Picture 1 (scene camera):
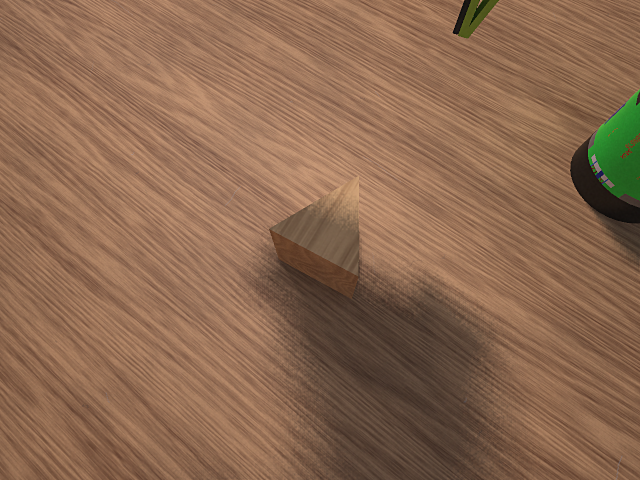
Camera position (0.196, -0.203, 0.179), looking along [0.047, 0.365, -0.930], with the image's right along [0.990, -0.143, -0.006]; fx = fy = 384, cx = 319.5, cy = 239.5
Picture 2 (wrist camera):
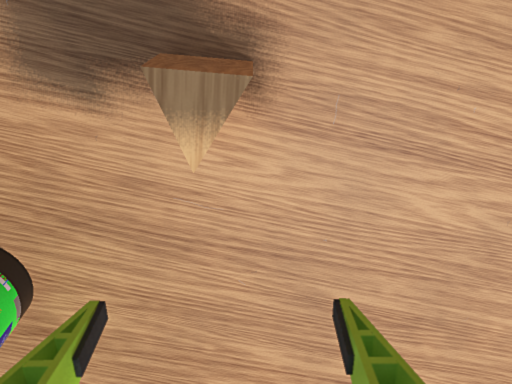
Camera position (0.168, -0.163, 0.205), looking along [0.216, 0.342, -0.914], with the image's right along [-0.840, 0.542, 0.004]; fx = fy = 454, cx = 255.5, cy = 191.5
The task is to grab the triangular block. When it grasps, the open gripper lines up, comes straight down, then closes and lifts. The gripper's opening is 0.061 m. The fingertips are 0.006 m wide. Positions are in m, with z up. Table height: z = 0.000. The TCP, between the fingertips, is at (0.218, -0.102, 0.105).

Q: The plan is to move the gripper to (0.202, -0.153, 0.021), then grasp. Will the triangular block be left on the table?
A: No
